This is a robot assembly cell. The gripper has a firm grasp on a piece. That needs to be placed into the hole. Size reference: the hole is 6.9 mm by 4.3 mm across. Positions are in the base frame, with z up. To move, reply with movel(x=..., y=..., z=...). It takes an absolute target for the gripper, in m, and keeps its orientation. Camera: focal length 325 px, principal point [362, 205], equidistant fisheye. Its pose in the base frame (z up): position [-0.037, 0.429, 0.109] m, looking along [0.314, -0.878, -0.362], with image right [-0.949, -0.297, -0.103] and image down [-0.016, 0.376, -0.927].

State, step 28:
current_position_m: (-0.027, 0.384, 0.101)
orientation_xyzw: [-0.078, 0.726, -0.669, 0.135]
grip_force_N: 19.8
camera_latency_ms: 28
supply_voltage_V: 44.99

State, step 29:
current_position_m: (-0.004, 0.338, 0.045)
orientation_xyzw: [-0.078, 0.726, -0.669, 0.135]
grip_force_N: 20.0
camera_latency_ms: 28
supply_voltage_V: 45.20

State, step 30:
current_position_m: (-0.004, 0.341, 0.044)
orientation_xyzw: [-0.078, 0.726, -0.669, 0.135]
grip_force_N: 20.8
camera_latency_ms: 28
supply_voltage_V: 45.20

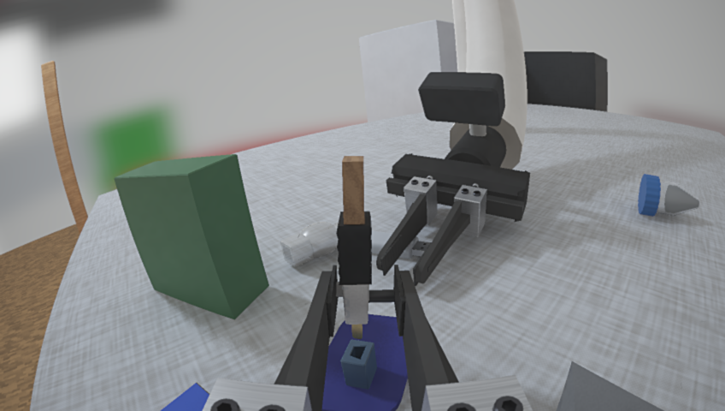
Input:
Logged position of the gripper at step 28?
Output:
(-0.027, 0.384, 0.101)

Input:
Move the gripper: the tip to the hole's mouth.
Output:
movel(x=-0.004, y=0.343, z=0.038)

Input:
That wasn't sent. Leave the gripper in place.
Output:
movel(x=-0.004, y=0.341, z=0.044)
